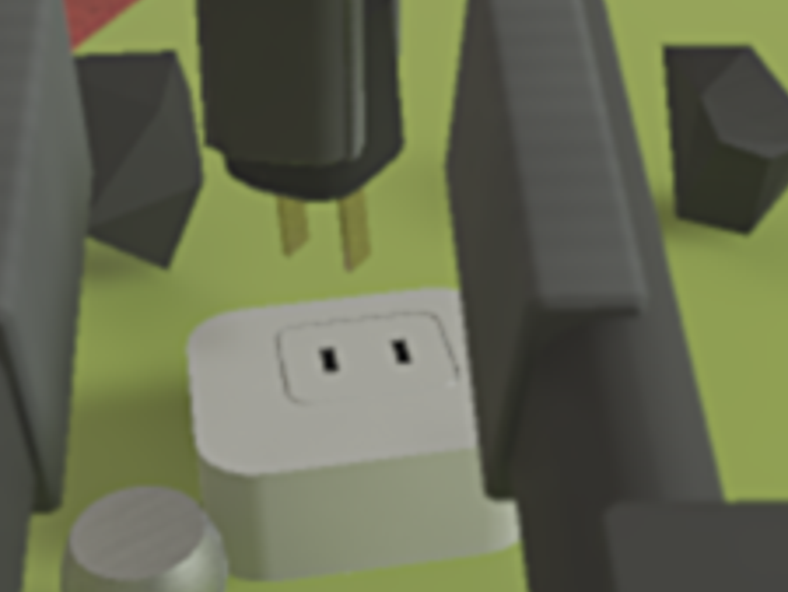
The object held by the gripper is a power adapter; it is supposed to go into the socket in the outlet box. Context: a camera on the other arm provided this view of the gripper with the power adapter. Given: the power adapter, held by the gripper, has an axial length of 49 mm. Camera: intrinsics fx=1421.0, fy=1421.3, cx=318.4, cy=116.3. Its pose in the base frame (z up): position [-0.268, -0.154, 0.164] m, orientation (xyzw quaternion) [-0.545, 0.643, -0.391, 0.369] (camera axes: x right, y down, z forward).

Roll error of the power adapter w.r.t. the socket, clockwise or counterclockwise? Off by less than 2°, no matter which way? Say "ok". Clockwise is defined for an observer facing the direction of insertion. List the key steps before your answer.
Across its tip, its midline runs from (293,248) to (361,265)
Matched to the socket, that would run from (286,263) to (367,250)
So it's rolled about 41° clockwise
Answer: clockwise

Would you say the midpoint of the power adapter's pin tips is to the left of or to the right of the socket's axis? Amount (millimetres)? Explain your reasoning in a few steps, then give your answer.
Tip at (327,256), socket at (365,355)
Gap along the axis ≈ 16.5 mm
Pushed straight in, it lands at (331,337)
Its miss has a component of 33.0 px left
Scale that way ≈ 5.7 px/mm
Offset = 33.0 / 5.7 = 5.8 mm
Answer: left, 5.8 mm

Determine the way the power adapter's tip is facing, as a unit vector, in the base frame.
[-0.01, -0.06, -1.00]

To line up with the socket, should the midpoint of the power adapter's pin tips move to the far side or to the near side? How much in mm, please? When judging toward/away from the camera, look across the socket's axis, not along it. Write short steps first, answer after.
Tip at (327,256), socket at (365,355)
Gap along the axis ≈ 16.5 mm
Pushed straight in, it lands at (331,337)
Its miss has a component of 20.0 px to the far side
Scale that way ≈ 3.25 px/mm
Offset = 20.0 / 3.25 = 6.2 mm
Answer: near side, 6.2 mm

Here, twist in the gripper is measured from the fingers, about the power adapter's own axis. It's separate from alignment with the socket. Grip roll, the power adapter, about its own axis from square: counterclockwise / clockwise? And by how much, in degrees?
clockwise, 21°

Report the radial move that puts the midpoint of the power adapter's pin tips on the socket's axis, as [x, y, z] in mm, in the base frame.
[-6.8, -5.0, 0.0]

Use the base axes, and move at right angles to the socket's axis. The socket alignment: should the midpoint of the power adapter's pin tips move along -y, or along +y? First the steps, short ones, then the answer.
Move right ≈ 5.8 mm, along [-0.12, -0.99, 0.00]
Move to the far side ≈ -6.2 mm, along [0.99, -0.12, 0.00]
y: 5.8 × -0.99 + -6.2 × -0.12 = -5.0 mm
Answer: -y

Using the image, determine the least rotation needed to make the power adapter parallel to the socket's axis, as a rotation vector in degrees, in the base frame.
[3, 0, 0]
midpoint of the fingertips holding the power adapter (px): (309,98)
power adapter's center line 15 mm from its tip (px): (318,180)
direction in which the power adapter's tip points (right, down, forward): [0.10, 0.90, 0.42]
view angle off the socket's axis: 55°
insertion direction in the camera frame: [0.05, 0.90, 0.42]
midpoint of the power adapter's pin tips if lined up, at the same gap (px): (361,273)
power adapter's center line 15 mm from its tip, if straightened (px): (322,179)
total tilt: 3°
